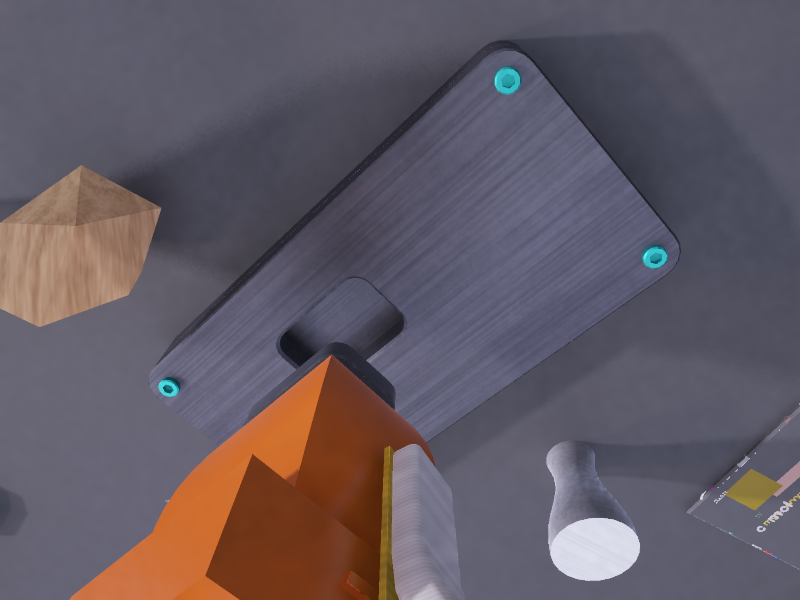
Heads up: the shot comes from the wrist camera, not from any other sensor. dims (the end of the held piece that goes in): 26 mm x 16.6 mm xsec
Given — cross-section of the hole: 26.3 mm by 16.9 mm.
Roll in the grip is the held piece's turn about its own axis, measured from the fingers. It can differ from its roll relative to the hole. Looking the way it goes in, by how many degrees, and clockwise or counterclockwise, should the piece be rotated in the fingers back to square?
It should be rotated 13° clockwise back to square.
